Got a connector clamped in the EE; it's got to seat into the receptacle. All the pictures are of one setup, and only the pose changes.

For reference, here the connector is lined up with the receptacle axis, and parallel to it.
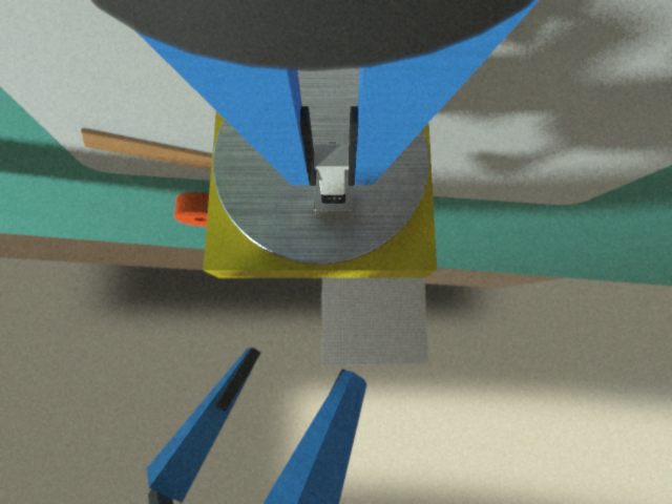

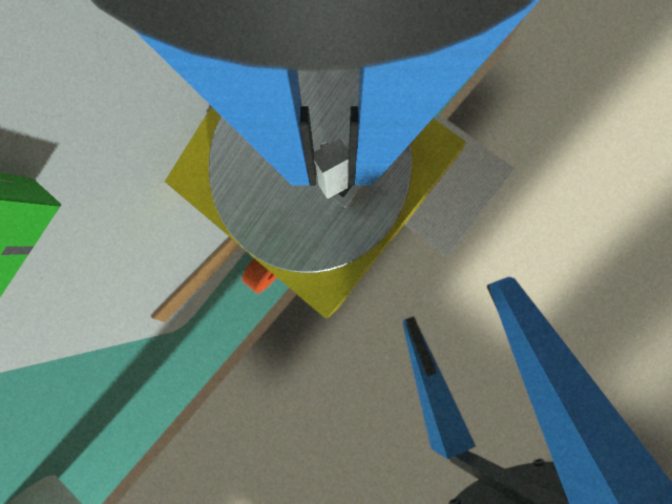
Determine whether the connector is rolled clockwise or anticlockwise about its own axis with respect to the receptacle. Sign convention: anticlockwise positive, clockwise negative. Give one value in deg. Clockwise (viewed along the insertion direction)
-20
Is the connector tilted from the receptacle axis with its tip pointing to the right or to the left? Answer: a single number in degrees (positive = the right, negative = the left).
-13
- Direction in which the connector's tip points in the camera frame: [0.00, 0.22, 0.97]
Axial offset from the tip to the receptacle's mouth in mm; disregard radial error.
Can't tell exactly when looking along the axis: about 9 to 25 mm. A side view would settle it.

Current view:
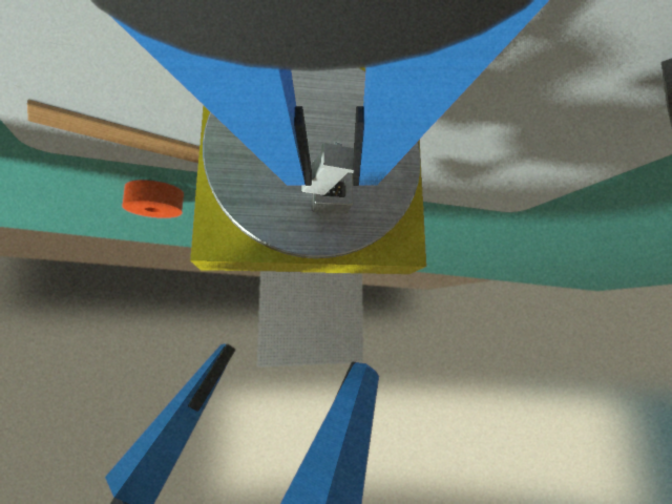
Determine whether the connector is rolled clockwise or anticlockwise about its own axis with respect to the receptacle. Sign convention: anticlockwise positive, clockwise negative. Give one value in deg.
0
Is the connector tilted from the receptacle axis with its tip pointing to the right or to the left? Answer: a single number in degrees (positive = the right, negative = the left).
-13
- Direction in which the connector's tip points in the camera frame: [-0.39, 0.21, 0.90]
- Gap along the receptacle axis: 7.0 mm

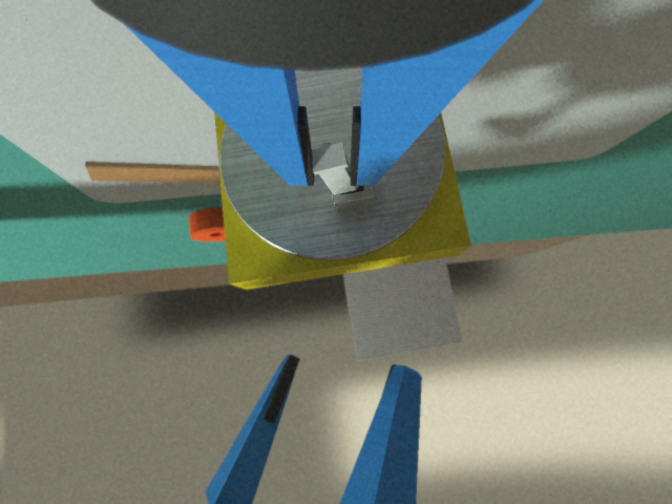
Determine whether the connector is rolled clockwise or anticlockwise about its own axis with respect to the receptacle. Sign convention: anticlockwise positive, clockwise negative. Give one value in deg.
1
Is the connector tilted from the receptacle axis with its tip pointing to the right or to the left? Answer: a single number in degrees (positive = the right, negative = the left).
7
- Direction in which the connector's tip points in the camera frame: [0.20, 0.17, 0.96]
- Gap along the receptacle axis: 0.9 mm

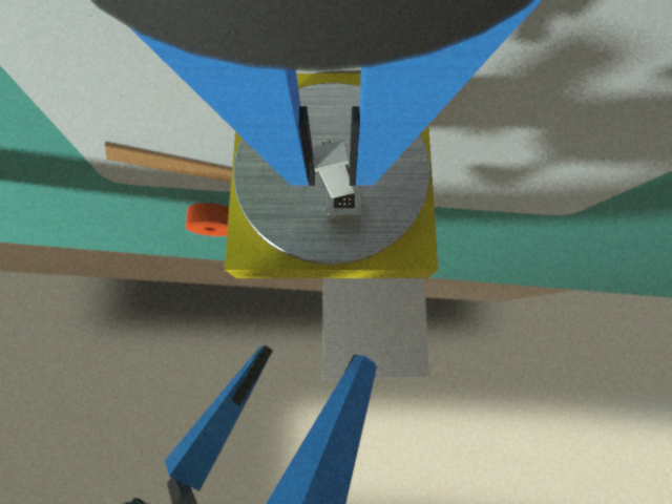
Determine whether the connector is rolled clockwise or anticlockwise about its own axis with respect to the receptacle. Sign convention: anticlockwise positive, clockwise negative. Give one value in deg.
11
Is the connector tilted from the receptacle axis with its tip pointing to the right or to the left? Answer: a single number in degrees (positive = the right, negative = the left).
9
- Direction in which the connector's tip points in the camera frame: [0.16, 0.27, 0.95]
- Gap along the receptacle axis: 23.3 mm

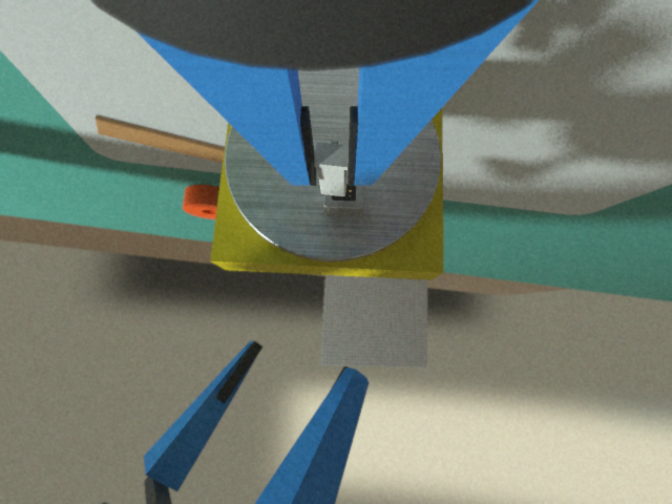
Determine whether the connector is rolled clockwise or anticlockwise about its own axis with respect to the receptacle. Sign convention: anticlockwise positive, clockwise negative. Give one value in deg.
-4
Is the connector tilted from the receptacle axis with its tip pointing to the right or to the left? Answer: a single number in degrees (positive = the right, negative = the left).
0
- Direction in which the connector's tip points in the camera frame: [0.01, 0.25, 0.97]
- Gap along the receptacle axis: 8.0 mm

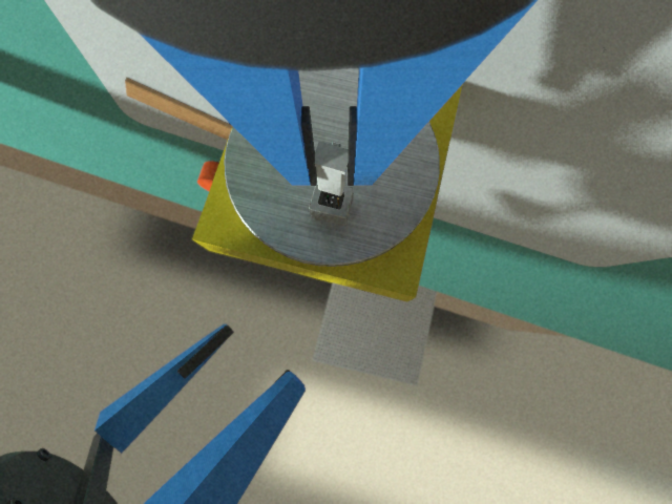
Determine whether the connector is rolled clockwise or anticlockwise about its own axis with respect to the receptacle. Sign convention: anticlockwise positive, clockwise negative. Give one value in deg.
-2
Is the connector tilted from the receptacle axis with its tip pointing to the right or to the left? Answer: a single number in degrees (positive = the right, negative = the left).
-1
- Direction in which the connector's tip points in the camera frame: [-0.02, 0.19, 0.98]
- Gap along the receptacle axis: 9.0 mm

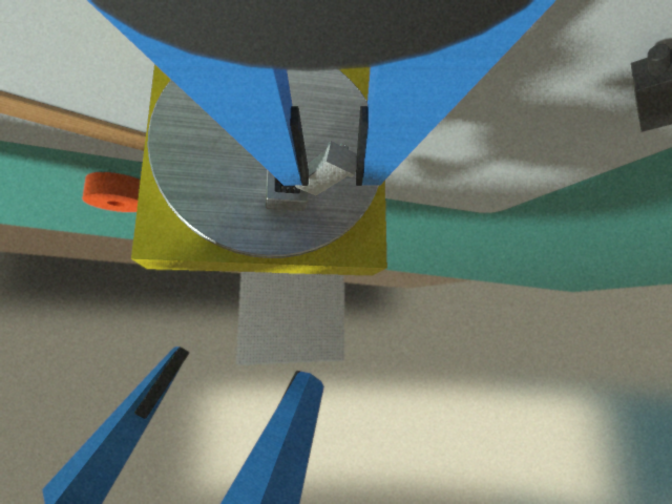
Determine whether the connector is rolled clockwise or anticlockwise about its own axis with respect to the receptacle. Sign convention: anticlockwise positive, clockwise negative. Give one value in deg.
-12
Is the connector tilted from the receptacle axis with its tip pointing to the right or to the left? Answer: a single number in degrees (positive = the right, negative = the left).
-19
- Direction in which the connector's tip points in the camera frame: [-0.51, 0.18, 0.84]
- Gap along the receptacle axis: 2.0 mm
